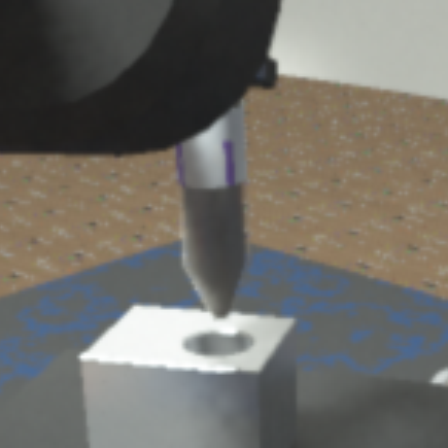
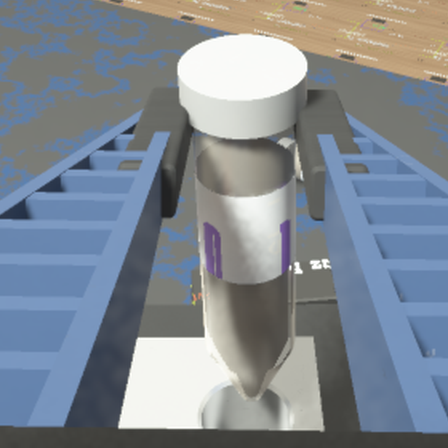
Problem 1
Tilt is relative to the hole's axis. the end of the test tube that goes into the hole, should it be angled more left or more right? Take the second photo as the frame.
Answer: left
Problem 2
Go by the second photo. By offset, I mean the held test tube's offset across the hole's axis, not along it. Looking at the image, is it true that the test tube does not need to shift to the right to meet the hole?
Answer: Yes
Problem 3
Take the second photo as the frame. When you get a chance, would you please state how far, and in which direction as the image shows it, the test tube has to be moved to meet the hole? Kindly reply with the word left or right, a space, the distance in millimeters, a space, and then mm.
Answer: left 1.1 mm
